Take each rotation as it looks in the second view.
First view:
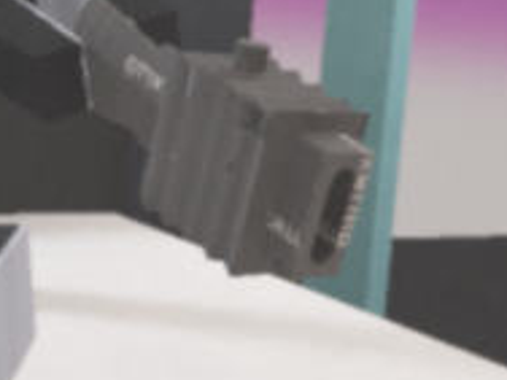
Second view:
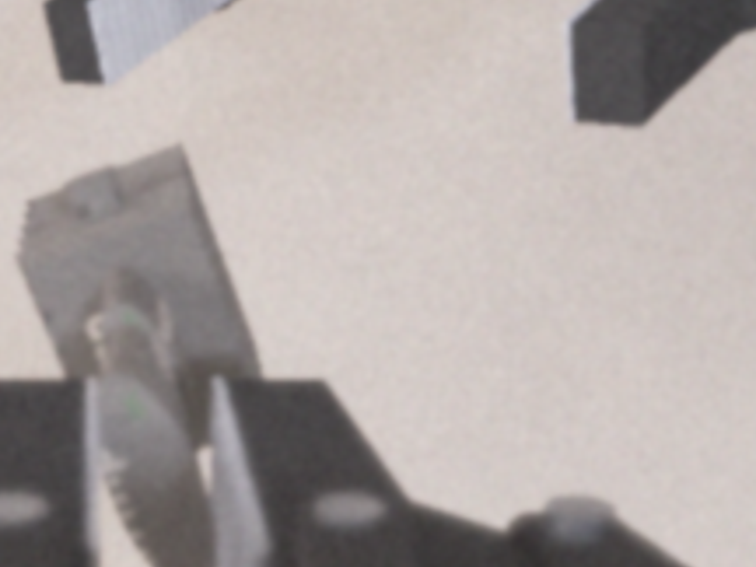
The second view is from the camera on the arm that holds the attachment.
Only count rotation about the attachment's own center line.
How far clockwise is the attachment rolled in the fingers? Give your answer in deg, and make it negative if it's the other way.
-21
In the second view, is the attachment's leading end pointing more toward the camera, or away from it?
away
